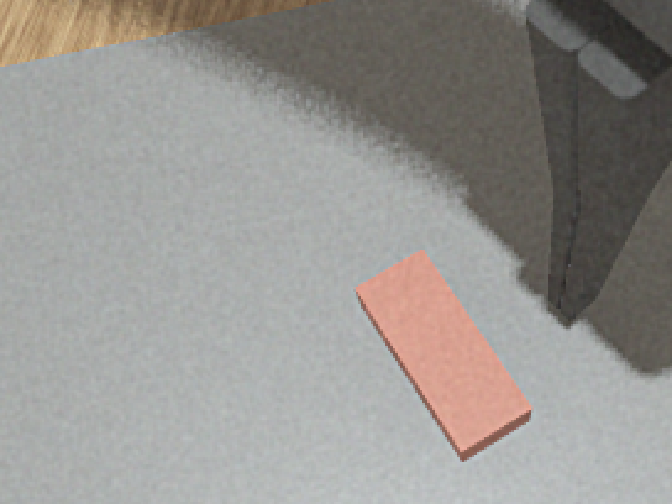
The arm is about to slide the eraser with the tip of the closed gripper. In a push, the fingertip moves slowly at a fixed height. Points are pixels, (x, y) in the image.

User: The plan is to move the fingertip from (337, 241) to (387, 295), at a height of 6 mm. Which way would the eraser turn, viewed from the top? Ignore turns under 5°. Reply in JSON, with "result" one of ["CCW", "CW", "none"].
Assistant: {"result": "none"}
